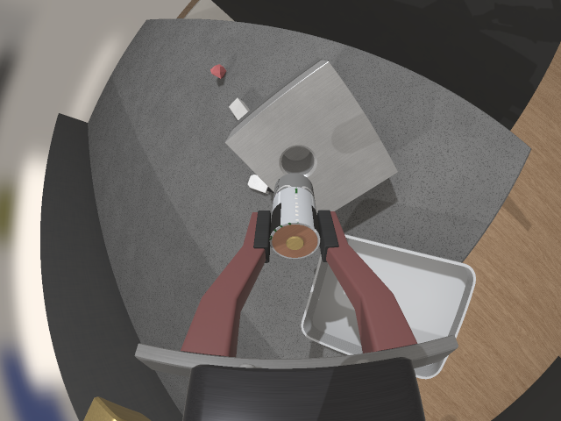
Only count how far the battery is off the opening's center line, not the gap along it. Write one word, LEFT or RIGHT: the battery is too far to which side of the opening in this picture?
LEFT
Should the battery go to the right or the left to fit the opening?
It should go to the right.
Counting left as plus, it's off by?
5.1 mm
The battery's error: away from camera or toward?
Away from the camera.
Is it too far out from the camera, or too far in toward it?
Too far out from the camera, 1.8 mm.
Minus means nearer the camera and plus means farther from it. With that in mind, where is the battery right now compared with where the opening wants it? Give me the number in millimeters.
+1.8 mm
